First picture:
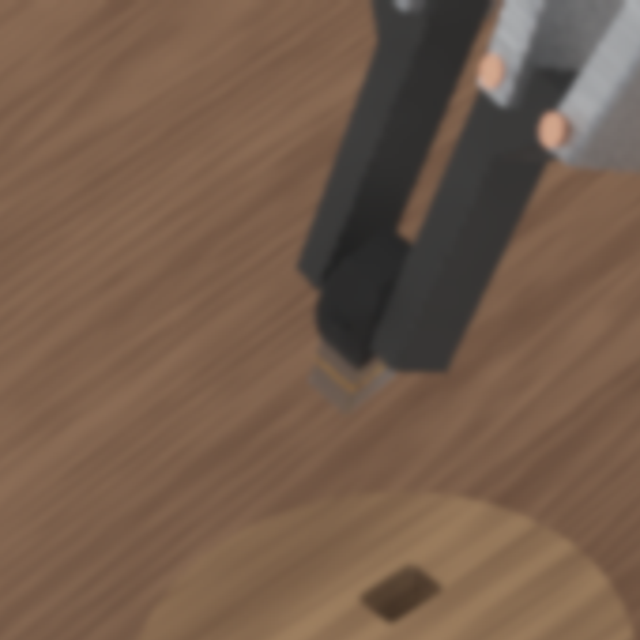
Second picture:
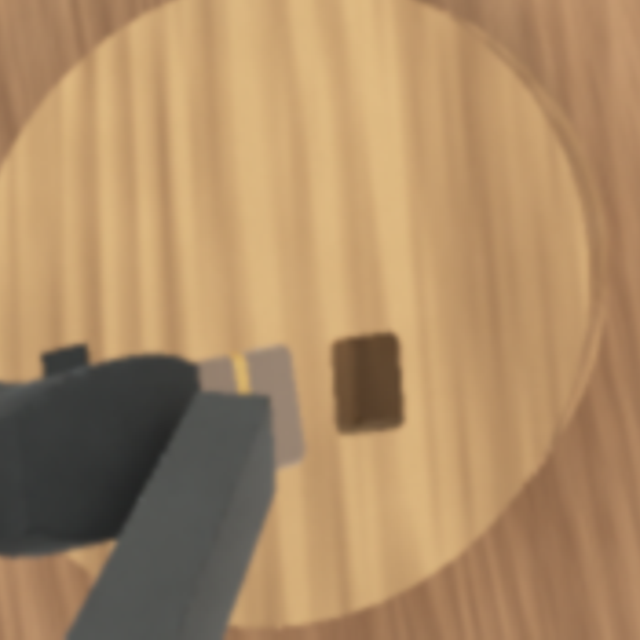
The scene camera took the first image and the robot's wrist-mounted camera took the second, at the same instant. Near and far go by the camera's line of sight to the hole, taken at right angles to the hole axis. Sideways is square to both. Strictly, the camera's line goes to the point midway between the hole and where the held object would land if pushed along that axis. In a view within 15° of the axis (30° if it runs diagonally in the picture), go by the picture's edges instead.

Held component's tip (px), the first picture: [351, 378]
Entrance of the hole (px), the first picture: [400, 593]
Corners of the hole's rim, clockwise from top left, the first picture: [355, 597], [410, 561], [446, 588], [390, 625]
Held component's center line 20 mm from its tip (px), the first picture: [371, 304]
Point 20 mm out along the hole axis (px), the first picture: [390, 497]
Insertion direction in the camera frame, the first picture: [0.07, 0.65, 0.76]
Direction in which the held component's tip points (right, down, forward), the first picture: [-0.15, 0.40, 0.90]
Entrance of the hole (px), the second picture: [367, 383]
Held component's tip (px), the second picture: [265, 409]
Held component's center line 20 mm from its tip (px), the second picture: [110, 449]
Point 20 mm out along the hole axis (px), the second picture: [321, 408]
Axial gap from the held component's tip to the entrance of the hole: 45 mm
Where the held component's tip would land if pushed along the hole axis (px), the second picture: [380, 352]
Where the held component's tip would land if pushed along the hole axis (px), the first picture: [376, 598]

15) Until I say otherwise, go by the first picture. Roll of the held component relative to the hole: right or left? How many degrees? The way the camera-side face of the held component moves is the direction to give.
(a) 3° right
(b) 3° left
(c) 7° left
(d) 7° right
d

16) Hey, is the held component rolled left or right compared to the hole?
Right

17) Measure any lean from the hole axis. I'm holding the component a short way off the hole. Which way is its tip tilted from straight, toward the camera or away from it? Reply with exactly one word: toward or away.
away

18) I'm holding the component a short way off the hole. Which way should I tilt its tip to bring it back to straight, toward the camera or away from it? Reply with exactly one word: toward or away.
toward

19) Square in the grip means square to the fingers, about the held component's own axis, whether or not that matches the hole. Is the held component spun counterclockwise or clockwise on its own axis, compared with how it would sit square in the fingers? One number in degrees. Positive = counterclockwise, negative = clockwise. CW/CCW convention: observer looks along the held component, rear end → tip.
17

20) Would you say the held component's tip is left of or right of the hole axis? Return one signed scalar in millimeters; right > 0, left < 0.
-4

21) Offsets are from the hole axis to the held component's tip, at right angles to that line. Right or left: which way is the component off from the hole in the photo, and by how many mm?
Left, 4 mm

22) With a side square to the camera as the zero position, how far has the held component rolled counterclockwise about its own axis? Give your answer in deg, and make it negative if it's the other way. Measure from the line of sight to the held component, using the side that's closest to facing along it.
-30

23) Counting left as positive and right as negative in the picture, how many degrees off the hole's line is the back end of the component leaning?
-11°

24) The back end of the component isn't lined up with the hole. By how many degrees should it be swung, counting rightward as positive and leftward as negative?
-11°
